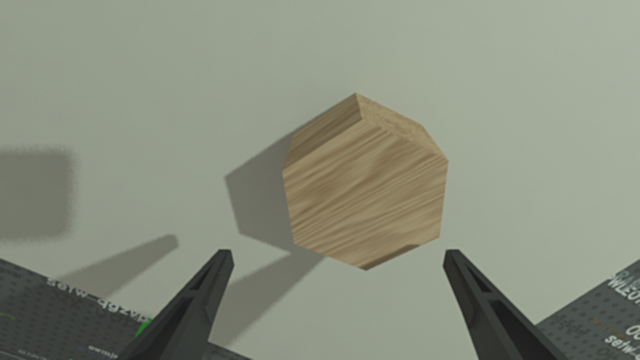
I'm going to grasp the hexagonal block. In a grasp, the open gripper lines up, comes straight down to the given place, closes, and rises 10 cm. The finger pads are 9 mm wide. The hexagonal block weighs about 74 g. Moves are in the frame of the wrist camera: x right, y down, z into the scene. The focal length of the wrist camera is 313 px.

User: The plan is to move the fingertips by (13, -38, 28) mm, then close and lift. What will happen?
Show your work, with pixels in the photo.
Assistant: Open fingertips: (275, 164) and (447, 162)
Their height above the table: 8 mm
Way in: clear.
The fingers overlap it by 31 mm from their tips.
Width at the pads: 60 mm
Once gripped, the pads press on it head-on.
Weight: about 74 g
Center of mass: (360, 181), 3 mm horizontally from the middle of where it's gripped
The pads can hold that.
Answer: It's held firmly, and lifts cleanly.
